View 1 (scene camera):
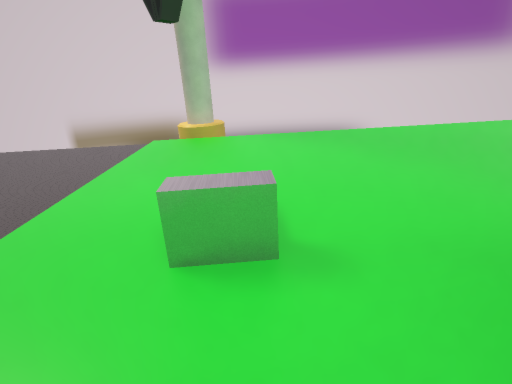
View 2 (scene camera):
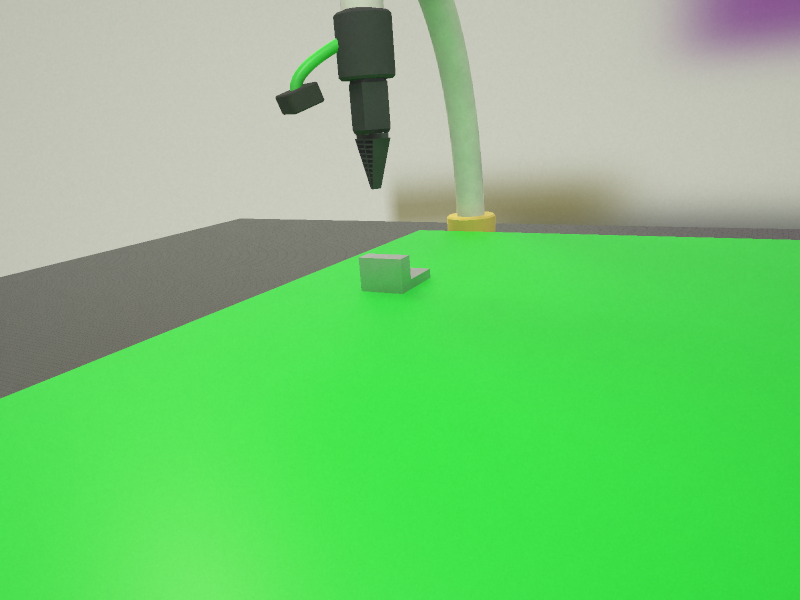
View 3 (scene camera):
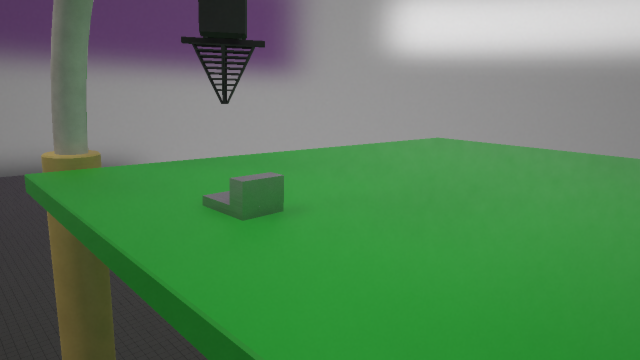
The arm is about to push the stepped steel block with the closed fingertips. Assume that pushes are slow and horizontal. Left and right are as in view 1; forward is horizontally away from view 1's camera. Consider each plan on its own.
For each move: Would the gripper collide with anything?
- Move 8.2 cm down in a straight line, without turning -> No
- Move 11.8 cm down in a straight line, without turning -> Yes
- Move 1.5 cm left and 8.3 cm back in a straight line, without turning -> No
